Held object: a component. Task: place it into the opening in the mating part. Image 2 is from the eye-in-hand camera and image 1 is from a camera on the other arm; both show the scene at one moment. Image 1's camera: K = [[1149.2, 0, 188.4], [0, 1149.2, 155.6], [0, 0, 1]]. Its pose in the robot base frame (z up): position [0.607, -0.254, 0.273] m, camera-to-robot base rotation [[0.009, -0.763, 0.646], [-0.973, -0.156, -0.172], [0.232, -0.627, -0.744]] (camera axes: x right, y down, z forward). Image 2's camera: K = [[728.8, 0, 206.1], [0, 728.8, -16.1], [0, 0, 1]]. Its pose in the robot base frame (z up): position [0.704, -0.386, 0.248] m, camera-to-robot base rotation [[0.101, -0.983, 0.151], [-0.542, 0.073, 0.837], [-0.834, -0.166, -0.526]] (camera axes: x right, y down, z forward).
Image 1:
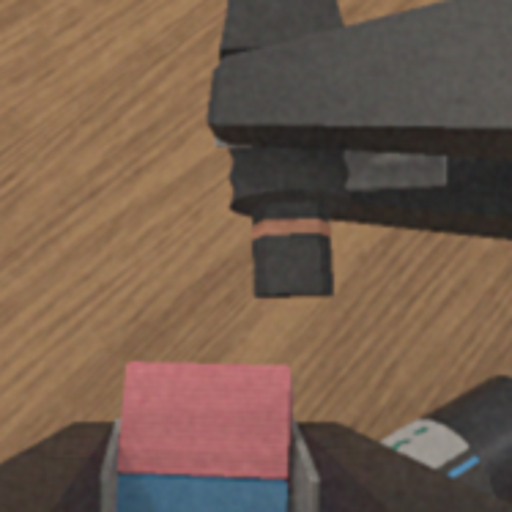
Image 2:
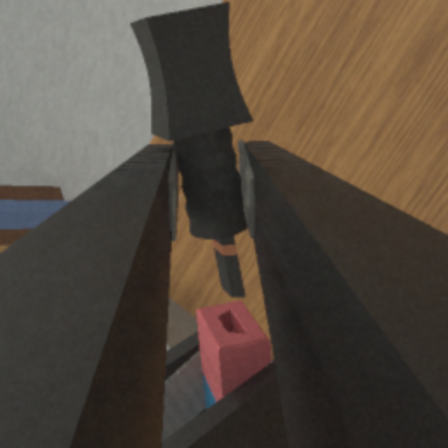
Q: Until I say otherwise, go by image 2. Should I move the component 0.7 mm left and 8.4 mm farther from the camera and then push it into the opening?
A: Not yet. Swing the component's rear end 5 deg right and 3 deg closer to the camera, pivoting on its tip. Twist it 3 deg clockwise, as seen from its rear end. Then make that move, and slide it straight in.
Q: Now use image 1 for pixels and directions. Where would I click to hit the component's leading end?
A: (294, 295)
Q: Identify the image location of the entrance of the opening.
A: (212, 374)
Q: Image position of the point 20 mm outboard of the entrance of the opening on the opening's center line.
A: (222, 200)
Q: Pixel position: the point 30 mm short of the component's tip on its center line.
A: (282, 43)
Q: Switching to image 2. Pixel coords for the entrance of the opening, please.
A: (230, 322)
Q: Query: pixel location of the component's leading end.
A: (232, 291)
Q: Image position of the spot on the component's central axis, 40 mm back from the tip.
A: (183, 42)
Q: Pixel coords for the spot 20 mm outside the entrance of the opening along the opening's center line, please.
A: (218, 204)
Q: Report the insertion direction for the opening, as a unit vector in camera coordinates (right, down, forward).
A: [0.10, 0.99, -0.02]
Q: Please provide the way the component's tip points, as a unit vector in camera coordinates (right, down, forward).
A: [0.19, 0.98, -0.06]
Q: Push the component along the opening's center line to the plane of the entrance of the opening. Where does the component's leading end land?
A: (237, 345)
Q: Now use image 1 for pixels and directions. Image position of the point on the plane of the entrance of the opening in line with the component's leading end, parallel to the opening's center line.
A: (292, 373)
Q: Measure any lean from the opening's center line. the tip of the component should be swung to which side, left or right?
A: left
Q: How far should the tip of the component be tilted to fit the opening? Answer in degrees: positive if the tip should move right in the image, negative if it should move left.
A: -4°
